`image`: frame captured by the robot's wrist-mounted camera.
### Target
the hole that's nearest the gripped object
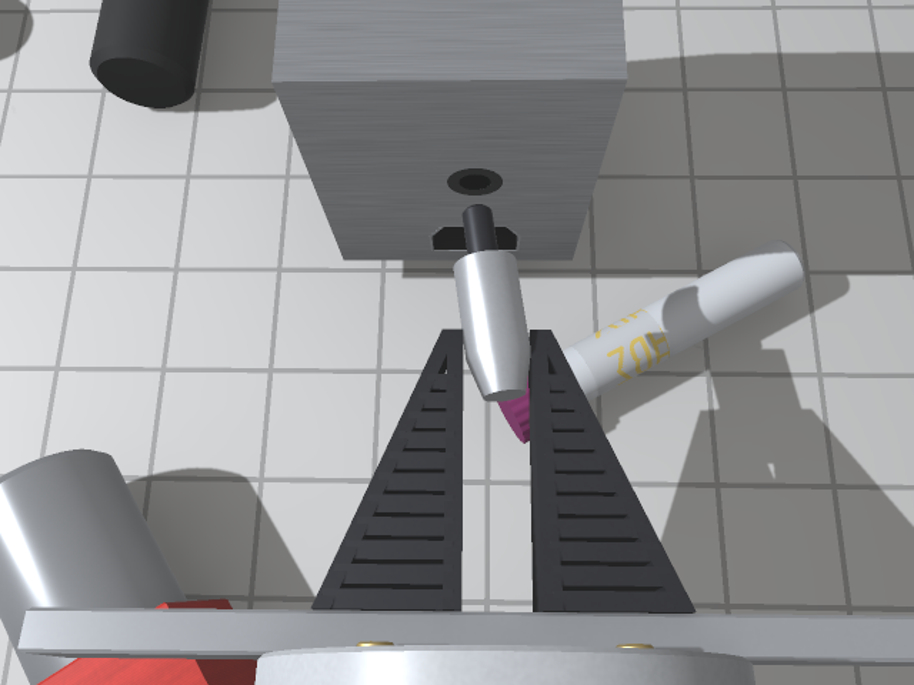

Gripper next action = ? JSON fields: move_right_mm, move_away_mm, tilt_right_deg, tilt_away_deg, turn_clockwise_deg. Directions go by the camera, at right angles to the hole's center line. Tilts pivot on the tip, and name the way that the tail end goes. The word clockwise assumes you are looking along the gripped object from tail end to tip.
{"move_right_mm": -0.3, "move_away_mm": 2.8, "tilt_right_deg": -8, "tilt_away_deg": 2, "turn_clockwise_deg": 0}
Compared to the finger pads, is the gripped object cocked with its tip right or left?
left
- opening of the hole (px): (474, 182)
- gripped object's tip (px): (476, 209)
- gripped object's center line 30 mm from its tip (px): (500, 366)
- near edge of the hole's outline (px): (474, 174)
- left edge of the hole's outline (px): (458, 182)
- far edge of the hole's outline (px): (474, 189)
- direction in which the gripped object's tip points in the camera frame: [-0.12, -0.94, 0.32]
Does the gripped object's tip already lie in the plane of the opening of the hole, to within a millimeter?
no
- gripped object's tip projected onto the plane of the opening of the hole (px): (476, 174)
